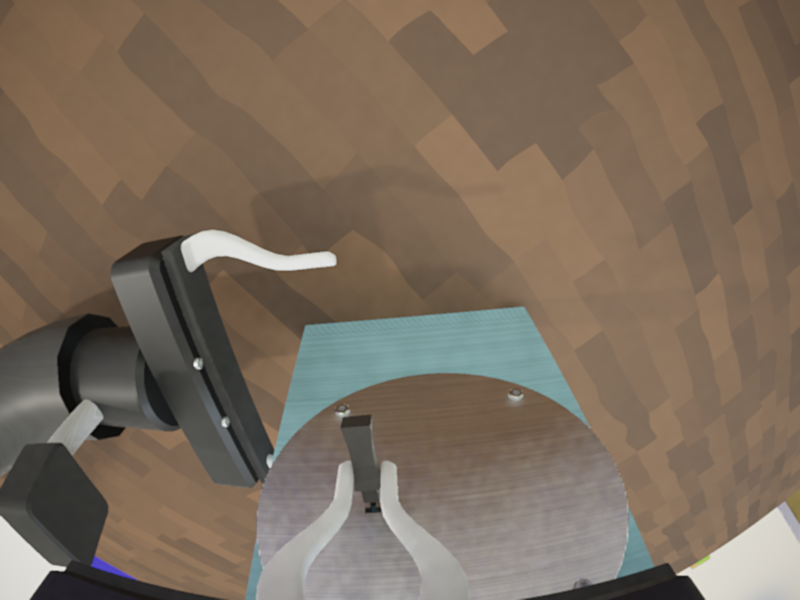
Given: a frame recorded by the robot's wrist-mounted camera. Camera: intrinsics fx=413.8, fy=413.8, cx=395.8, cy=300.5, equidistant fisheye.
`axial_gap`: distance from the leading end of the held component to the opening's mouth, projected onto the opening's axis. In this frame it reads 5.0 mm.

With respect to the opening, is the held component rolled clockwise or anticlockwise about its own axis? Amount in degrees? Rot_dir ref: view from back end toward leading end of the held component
1° clockwise
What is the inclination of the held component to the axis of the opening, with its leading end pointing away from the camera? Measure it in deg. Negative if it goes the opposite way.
-14
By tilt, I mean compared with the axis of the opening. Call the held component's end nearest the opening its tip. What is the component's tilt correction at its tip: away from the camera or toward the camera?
The tip needs 14° away from the camera.
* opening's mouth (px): (373, 506)
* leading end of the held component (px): (372, 498)
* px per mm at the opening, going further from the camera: 2.4
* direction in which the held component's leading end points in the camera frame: [0.12, 0.96, 0.27]
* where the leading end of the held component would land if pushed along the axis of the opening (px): (373, 506)
